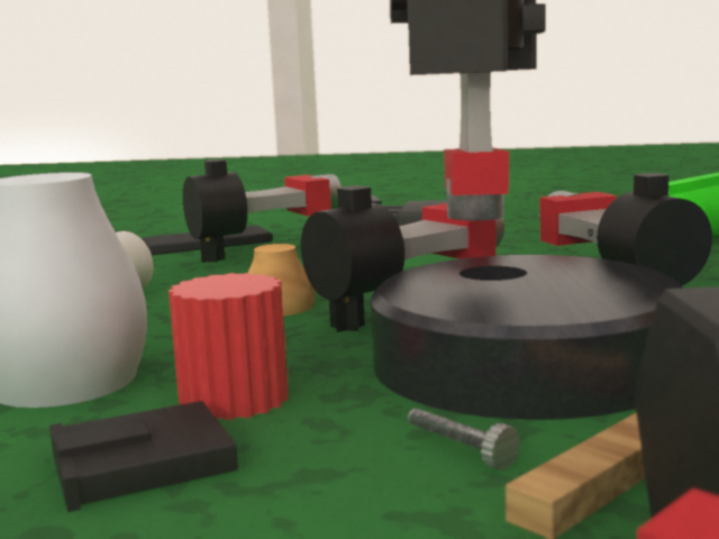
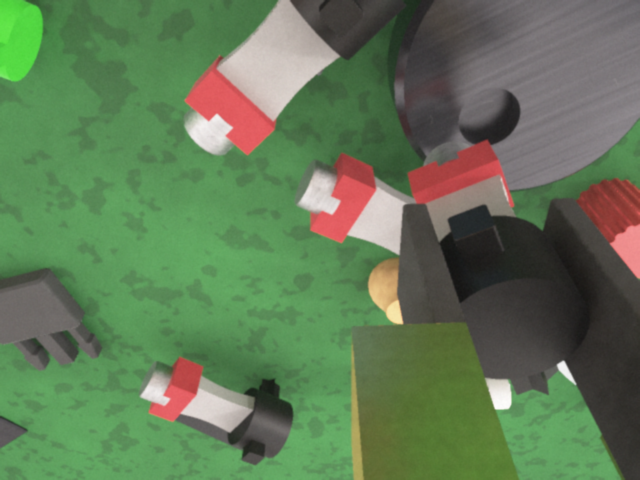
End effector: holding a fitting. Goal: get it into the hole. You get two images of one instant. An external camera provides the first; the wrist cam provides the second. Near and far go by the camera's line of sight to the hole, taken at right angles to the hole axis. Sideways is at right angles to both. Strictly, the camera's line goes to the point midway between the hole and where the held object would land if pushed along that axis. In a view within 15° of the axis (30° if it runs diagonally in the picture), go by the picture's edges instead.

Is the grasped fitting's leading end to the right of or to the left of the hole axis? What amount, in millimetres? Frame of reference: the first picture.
Left, 3.9 mm

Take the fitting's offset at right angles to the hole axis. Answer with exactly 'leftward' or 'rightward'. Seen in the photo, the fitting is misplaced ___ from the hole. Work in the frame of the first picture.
leftward

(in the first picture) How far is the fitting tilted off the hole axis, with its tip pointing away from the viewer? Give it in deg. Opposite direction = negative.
-2

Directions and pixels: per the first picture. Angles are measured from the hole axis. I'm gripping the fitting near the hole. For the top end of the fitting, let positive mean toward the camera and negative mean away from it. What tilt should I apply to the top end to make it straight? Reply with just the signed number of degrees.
2

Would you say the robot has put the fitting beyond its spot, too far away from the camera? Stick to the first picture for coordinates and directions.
Yes

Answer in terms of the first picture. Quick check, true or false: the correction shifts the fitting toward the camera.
True
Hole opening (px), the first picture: [493, 272]
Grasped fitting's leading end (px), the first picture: [475, 217]
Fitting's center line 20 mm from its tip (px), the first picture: [475, 133]
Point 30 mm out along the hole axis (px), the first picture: [491, 141]
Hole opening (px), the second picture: [489, 118]
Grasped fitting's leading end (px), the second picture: [450, 166]
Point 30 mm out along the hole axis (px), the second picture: [530, 174]
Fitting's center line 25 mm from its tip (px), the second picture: [472, 222]
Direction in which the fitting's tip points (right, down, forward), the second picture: [0.02, -0.58, 0.81]
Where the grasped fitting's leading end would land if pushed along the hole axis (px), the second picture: [441, 146]
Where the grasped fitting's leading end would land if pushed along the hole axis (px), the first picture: [476, 261]
